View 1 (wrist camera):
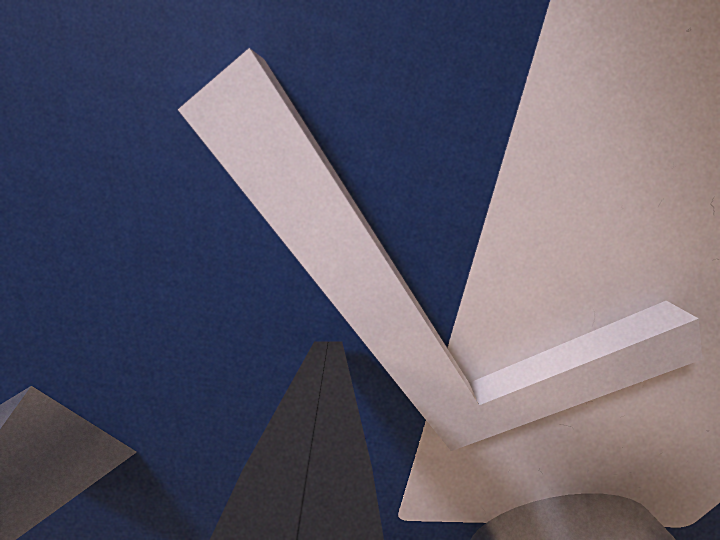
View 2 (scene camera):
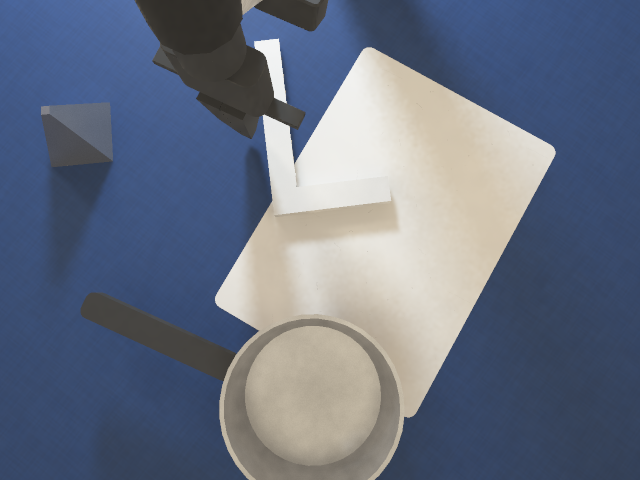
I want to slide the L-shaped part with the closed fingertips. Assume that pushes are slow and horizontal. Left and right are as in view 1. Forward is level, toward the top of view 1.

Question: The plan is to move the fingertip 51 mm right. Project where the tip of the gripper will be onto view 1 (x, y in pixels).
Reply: [458, 346]

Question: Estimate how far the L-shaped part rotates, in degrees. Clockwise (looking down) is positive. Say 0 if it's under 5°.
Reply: 0

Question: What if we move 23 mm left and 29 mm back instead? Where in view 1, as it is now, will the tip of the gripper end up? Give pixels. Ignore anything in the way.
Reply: [278, 399]

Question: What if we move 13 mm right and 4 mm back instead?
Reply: [361, 355]

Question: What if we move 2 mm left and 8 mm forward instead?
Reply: [322, 332]

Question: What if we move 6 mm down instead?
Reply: [330, 337]
